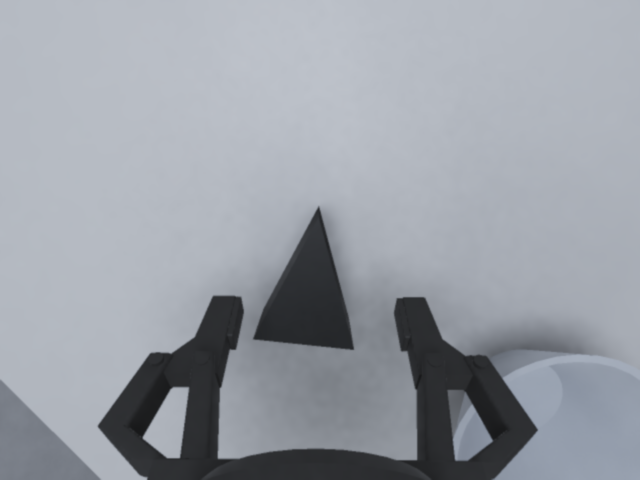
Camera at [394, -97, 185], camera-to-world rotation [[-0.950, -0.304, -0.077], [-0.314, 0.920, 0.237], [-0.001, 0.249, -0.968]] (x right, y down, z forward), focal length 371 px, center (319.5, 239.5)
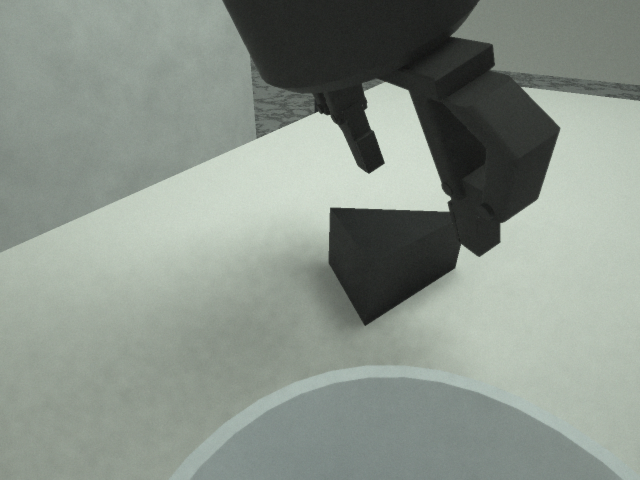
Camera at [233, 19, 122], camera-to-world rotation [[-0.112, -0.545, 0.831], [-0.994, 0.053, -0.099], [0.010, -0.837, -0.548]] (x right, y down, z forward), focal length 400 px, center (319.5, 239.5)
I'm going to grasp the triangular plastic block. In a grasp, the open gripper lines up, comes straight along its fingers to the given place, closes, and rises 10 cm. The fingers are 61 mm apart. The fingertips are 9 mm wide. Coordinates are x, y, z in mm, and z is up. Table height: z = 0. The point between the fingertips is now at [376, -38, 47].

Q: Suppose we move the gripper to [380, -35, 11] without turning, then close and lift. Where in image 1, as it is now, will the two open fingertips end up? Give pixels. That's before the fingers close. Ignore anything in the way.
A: [248, 276] and [370, 277]

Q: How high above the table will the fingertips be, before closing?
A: 11 mm

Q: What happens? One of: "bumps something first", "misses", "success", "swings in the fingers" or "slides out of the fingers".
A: success

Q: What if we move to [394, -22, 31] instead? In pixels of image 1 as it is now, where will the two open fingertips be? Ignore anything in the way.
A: [201, 306] and [337, 308]

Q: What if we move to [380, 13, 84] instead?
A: [167, 477] and [348, 478]
